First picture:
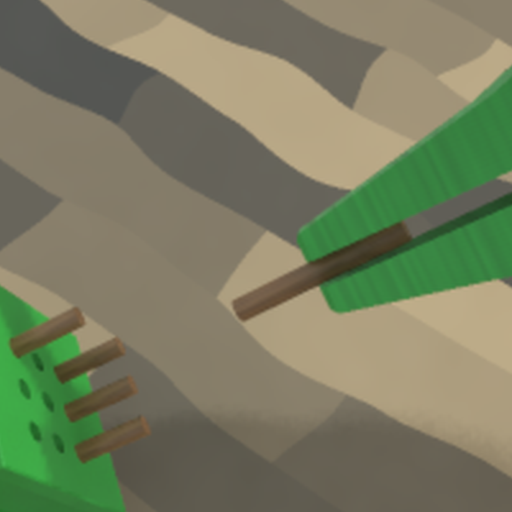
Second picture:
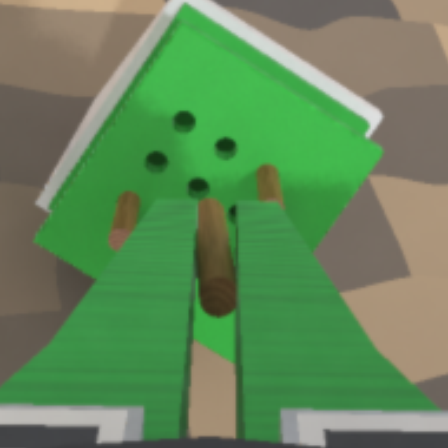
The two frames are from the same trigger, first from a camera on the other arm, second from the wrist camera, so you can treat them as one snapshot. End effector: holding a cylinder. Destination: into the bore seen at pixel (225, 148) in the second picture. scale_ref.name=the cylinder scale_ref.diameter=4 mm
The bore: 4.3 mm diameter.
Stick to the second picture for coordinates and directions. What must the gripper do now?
Swing the cylinder's back end 2° left and 8° farther from the camera, pivoting on its tip. Shift the cylinder 3 mm right and 8 mm farther from the camera. Then slide it straight in.
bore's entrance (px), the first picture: (24, 389)
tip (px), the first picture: (238, 311)
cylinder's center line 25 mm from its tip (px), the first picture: (380, 241)
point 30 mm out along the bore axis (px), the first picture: (165, 322)
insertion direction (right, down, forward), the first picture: [-0.83, 0.42, 0.35]
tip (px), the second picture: (209, 213)
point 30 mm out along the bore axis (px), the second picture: (228, 222)
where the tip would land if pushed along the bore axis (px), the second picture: (210, 107)
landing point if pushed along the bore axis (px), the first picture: (19, 413)
